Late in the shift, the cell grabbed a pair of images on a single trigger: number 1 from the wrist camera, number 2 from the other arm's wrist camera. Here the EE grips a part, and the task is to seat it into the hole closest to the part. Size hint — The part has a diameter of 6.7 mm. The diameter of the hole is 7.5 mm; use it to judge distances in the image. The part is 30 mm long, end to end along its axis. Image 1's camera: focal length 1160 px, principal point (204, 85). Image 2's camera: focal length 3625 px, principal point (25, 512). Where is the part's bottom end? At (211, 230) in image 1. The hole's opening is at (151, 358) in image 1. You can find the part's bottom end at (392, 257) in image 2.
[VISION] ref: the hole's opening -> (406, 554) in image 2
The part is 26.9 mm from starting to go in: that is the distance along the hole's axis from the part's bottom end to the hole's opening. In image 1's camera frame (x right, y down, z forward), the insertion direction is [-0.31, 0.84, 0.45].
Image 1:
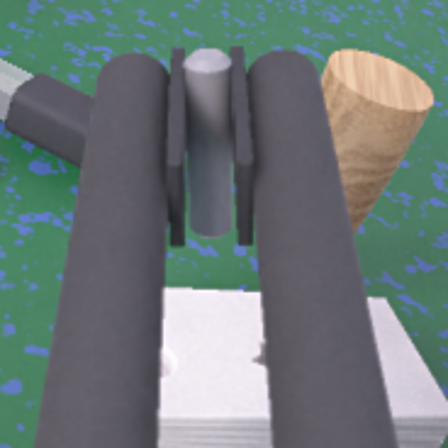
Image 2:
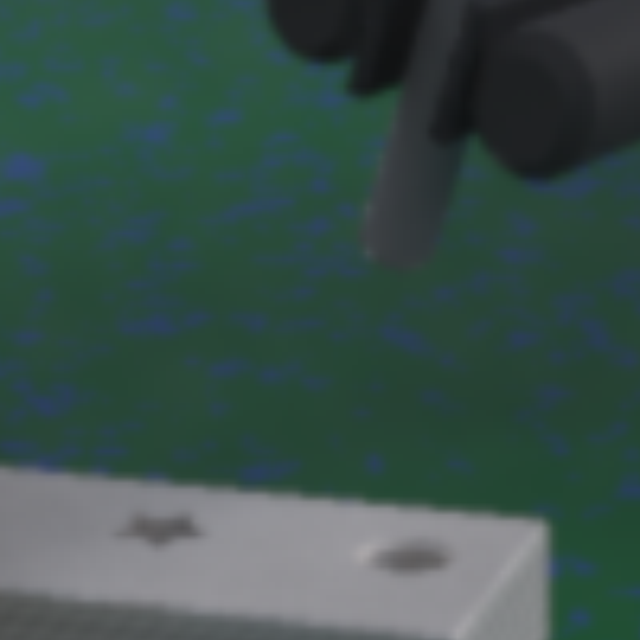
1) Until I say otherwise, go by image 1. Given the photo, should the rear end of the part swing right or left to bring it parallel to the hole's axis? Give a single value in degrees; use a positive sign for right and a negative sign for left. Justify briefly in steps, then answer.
Leading end at (211, 230)
20 mm back along its center line: (208, 115)
If it were straight, that would be at (254, 123)
The difference has a component of 44.9 px left
At about 6.9 px/mm, that's 44.9 / 6.9 = 6.5 mm
Its rear end leans asin(6.5 / 20) = 19° that way, so its leading end points right
Answer: 19

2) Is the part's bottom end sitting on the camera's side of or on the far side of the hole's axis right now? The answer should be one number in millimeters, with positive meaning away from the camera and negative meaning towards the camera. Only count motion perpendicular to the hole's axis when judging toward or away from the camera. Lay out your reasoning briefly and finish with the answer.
Image 1: leading end at (211, 230), hole at (151, 358)
Image 2: leading end at (392, 257), hole at (406, 554)
Let g be the gap along the axis, d the offset away from image 1's camera, and s the offset to the right in image 1
s ≈ 1.3 mm
In image 1 it looks 20.9 mm out along the axis: 0.76 g + 0.64 d = 20.9
In image 2 it looks 25.5 mm out along the axis: 0.94 g - 0.24 d + 0.25 s = 25.5
Solving: g = 26.9 mm, d = 0.7 mm
Answer: 0.7
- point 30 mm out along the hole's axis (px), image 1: (209, 213)
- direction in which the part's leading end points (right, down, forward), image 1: [0.02, 0.89, 0.45]
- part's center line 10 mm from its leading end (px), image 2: (423, 155)
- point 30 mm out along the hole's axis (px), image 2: (407, 224)
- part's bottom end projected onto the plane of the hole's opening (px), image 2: (392, 552)
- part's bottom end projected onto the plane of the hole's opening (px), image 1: (159, 359)
